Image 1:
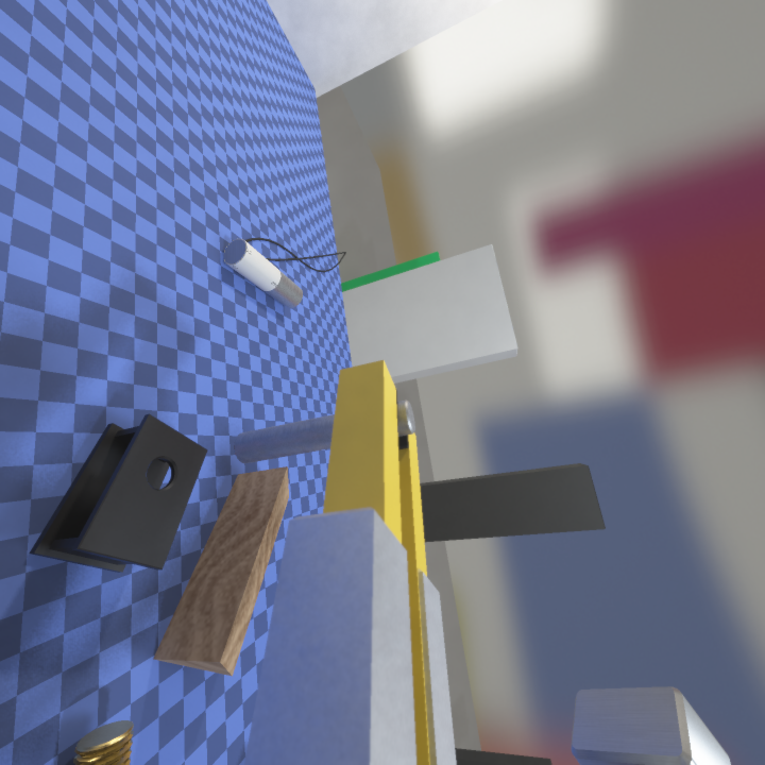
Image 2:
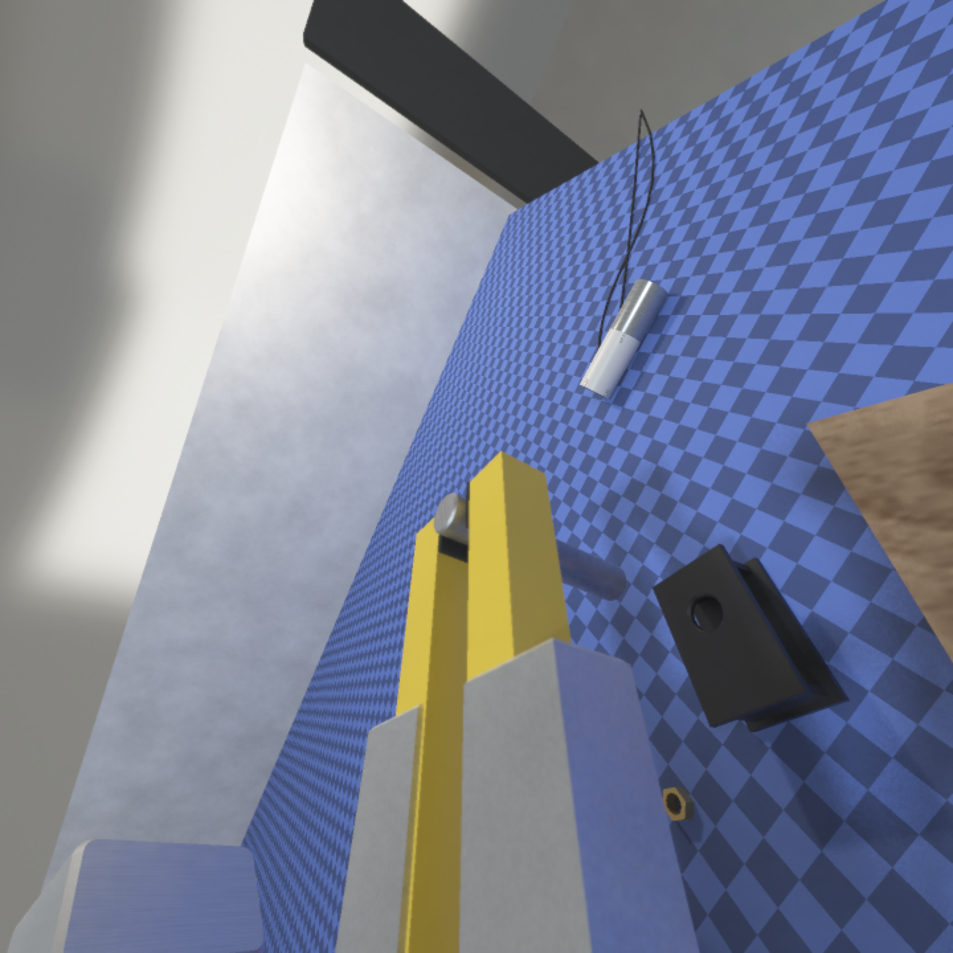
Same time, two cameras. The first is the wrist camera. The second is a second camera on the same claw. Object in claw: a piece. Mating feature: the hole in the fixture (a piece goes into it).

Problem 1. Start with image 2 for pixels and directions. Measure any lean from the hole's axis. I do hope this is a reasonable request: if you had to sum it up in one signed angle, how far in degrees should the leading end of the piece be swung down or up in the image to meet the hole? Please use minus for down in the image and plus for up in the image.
+5°
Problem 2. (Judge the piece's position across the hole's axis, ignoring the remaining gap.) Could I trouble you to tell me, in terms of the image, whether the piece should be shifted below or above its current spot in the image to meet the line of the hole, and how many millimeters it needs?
Below, 1 mm
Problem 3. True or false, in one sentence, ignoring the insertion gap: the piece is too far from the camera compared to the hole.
True, it is too far from the camera.
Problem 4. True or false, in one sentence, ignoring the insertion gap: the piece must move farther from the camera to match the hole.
False, it must not move farther from the camera.
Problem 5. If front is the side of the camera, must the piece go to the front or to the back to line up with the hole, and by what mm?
To the front, 4 mm.
